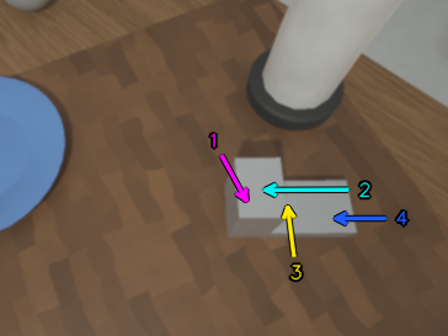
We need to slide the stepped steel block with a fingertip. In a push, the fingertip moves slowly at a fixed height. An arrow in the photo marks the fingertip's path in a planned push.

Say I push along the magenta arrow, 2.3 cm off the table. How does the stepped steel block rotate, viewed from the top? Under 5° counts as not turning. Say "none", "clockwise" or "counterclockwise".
counterclockwise
